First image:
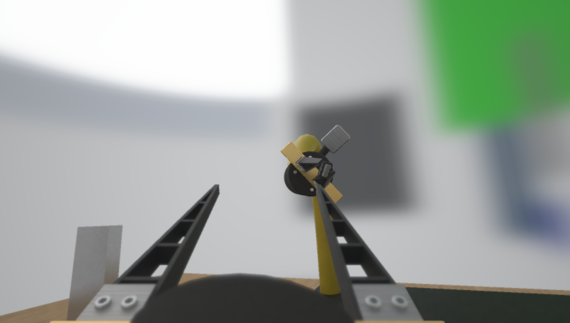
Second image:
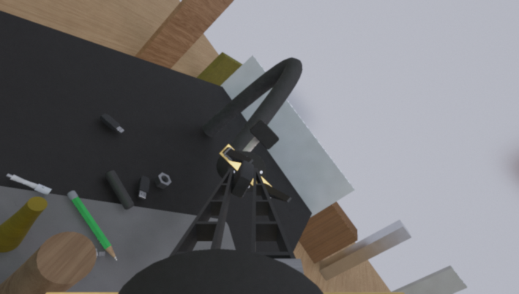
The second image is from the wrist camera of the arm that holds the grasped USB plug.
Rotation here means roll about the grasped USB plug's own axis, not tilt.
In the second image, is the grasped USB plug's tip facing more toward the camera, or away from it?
Away

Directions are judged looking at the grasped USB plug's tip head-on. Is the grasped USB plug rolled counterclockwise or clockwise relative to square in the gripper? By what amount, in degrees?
27.6° counterclockwise
